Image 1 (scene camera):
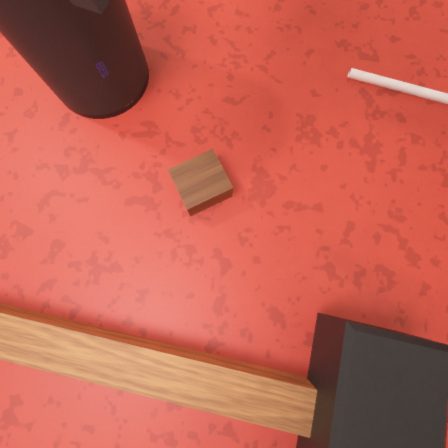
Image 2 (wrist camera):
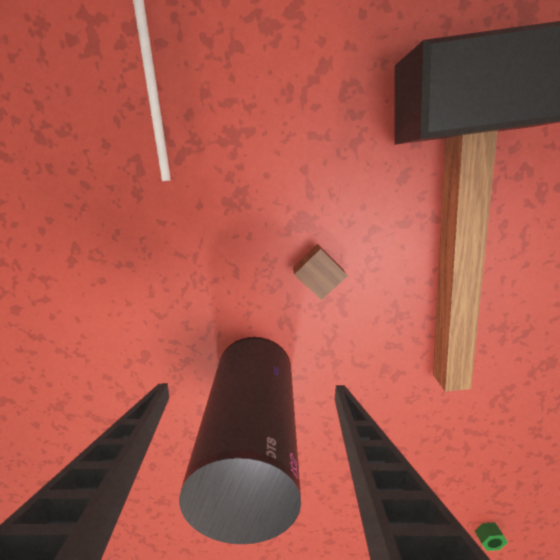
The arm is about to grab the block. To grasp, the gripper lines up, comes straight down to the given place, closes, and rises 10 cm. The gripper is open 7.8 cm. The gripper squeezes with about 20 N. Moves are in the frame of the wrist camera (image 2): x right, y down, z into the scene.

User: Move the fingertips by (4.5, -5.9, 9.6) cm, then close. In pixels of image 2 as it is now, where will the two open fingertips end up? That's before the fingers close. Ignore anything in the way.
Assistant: (270, 270) and (370, 271)

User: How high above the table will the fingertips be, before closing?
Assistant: 1.0 cm

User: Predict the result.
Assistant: It's held firmly, and lifts cleanly.
